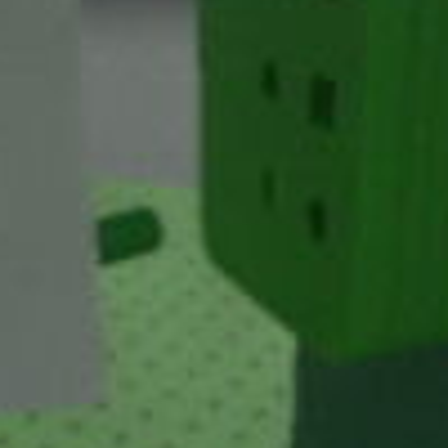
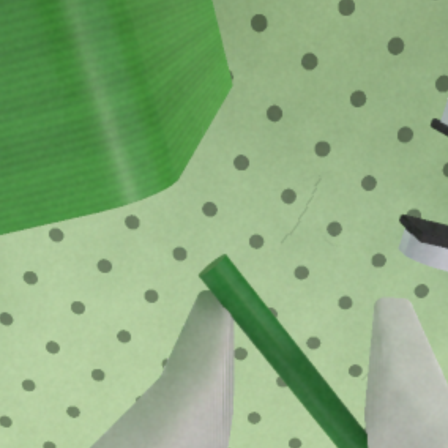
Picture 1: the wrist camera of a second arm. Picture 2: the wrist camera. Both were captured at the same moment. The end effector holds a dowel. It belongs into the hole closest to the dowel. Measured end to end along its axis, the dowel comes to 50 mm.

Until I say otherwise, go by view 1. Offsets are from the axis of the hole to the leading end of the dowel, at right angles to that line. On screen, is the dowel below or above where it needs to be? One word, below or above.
above
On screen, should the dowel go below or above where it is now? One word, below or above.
below
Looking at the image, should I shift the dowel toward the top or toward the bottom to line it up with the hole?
Shift it toward the bottom of the image.
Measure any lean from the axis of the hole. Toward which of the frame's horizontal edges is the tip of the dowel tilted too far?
Toward the top edge
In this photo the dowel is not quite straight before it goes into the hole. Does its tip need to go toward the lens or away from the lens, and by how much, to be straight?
Toward the lens, 23°
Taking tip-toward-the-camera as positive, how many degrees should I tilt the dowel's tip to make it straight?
23 degrees
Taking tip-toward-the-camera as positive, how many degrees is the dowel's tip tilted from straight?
-23 degrees
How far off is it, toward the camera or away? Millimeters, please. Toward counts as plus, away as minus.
+2 mm
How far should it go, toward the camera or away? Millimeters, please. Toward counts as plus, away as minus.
-2 mm
